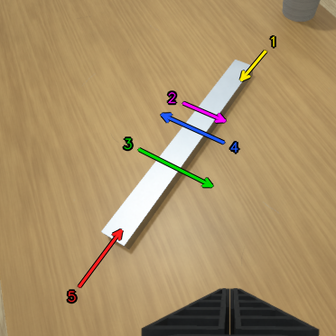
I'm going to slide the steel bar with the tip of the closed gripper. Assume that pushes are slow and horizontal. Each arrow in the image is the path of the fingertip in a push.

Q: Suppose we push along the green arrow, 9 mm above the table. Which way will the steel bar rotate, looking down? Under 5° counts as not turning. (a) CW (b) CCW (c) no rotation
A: b
